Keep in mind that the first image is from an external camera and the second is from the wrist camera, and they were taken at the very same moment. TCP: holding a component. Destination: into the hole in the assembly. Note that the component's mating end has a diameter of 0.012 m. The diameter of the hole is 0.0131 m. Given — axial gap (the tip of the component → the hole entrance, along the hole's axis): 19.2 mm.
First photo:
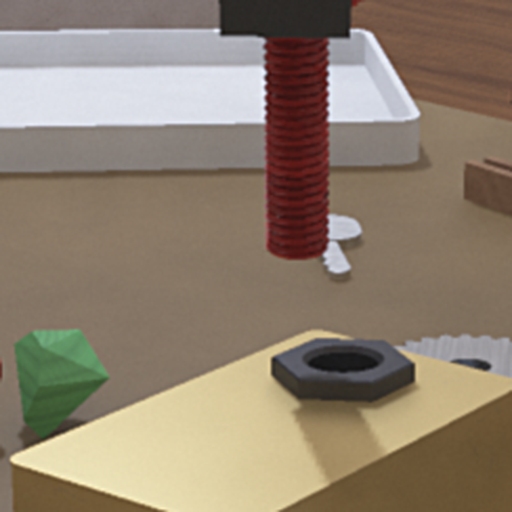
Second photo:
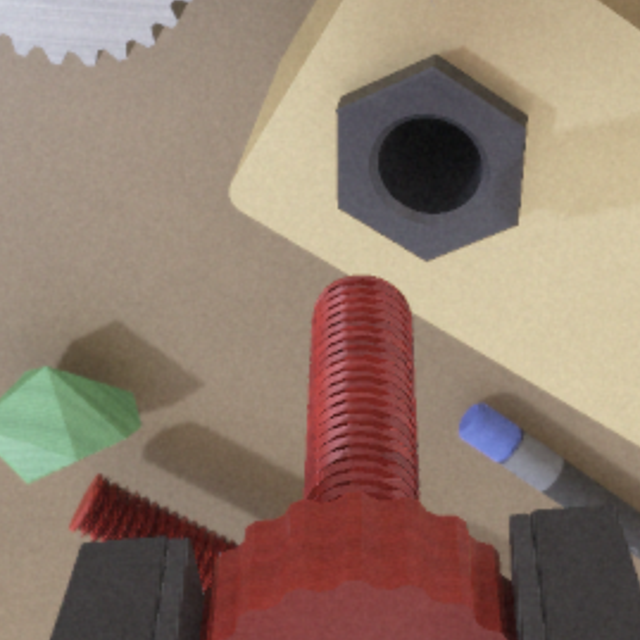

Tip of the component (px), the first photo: (297,248)
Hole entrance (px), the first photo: (343,358)
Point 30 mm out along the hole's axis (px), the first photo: (344,202)
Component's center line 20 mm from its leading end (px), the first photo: (296,147)
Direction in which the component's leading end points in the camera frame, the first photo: [-0.04, 0.90, 0.43]
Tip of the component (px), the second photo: (362,315)
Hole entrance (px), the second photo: (429,170)
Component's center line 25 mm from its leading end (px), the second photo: (362,444)
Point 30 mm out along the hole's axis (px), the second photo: (402,303)
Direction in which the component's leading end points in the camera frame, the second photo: [-0.09, -0.67, 0.73]
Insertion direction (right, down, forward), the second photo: [0.04, -0.68, 0.73]
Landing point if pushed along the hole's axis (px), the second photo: (382,232)
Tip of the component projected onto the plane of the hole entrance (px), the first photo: (297,346)

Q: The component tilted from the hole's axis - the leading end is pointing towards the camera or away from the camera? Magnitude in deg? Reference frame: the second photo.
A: Away, 2°

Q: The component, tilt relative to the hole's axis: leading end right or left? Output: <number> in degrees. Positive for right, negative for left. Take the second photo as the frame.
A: -7

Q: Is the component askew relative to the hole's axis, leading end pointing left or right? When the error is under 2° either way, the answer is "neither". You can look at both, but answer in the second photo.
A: Left

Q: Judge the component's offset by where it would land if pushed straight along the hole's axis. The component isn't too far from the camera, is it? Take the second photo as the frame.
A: Yes, it is.

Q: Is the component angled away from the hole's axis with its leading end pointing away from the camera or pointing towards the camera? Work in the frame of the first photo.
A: Away

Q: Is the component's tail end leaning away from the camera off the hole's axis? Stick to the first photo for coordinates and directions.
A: No
